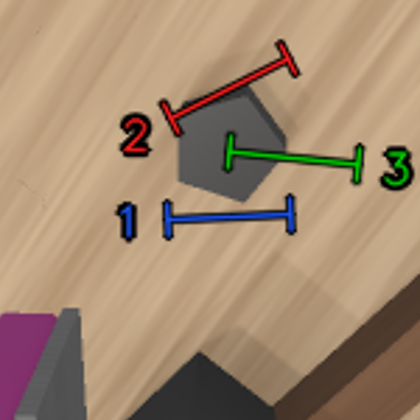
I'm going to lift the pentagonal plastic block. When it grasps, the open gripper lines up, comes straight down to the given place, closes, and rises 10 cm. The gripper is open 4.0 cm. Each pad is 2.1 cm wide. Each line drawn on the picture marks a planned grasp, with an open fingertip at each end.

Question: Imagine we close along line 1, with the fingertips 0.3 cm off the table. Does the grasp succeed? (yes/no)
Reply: no
